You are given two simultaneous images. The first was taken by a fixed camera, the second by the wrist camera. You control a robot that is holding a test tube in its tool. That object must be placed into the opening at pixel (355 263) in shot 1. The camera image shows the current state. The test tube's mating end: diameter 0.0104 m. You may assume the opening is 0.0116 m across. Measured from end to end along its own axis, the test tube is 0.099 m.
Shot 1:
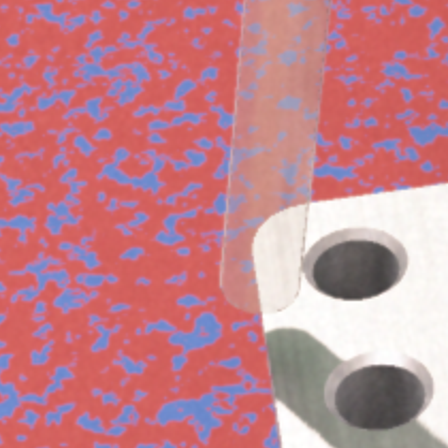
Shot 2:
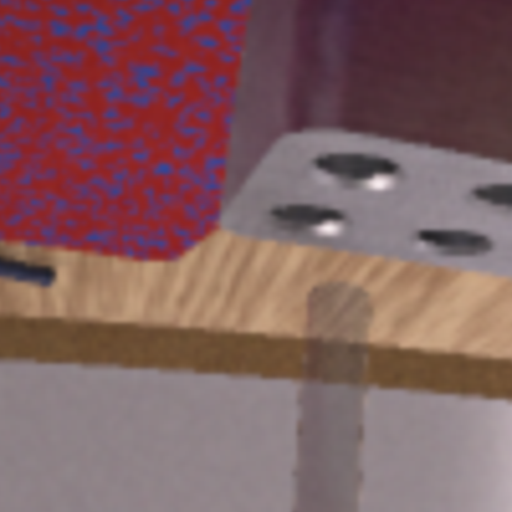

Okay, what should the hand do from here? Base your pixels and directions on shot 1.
Tilt the test tube's rear end 10 deg to the left and 3 deg toward the viewer, pivoting on its tip. Move the test tube 12.8 mm to the right and 10.5 mm away from the viewer. Then guide it straight in.
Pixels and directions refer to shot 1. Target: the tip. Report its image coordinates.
(259, 290)
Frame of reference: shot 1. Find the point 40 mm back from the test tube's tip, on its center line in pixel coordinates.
(283, 39)
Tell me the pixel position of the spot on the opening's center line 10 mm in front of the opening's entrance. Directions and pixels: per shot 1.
(349, 208)
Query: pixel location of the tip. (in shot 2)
(340, 294)
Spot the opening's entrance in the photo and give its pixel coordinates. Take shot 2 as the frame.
(307, 220)
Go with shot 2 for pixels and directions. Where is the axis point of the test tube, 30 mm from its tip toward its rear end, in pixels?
(328, 469)
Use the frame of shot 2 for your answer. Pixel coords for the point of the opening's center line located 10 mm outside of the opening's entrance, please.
(301, 283)
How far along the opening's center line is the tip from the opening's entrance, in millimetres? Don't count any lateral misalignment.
7.4 mm
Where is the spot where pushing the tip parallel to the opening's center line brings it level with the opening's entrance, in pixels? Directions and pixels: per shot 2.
(344, 251)
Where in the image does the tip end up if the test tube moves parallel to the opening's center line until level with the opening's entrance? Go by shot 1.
(264, 330)
